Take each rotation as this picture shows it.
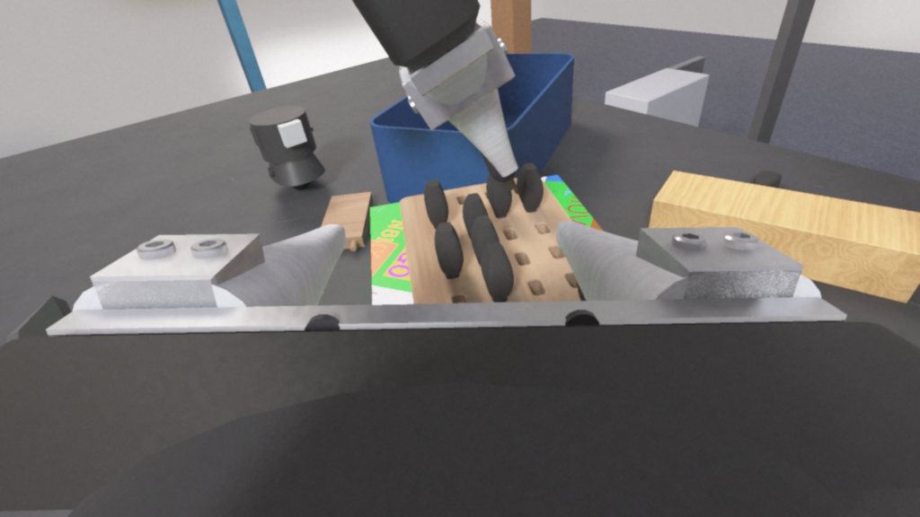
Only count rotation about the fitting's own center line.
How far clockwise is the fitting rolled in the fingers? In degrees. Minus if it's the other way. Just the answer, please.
+4
